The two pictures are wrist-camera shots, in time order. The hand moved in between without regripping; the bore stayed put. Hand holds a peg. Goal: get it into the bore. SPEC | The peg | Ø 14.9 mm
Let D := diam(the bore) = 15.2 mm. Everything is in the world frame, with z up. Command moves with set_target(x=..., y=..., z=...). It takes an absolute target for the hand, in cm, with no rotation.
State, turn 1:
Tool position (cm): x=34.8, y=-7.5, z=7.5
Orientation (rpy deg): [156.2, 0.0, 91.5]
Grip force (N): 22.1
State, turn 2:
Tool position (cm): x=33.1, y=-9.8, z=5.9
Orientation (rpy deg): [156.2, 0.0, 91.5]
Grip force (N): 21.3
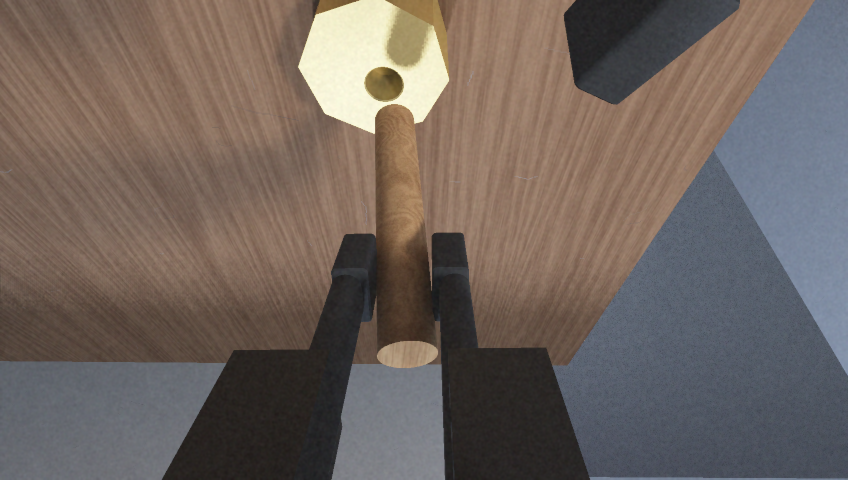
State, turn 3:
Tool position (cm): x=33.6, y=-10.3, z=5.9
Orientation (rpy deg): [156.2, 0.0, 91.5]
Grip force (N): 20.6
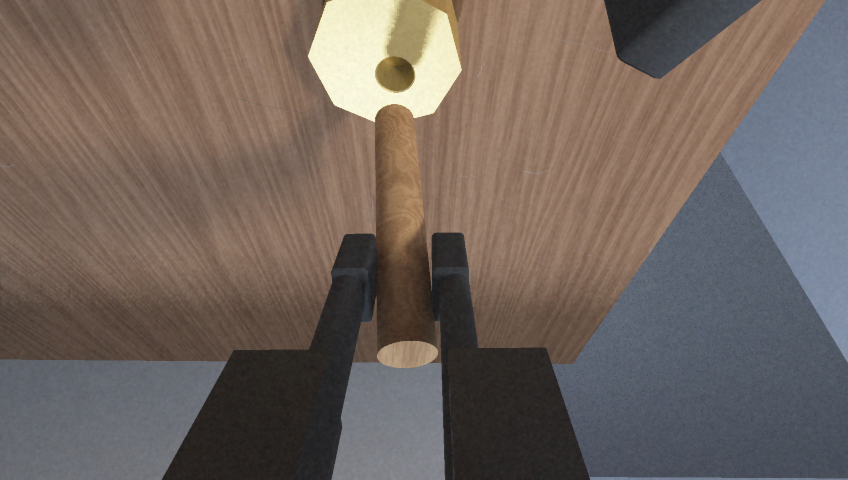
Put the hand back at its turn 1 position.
set_target(x=34.8, y=-7.5, z=7.5)
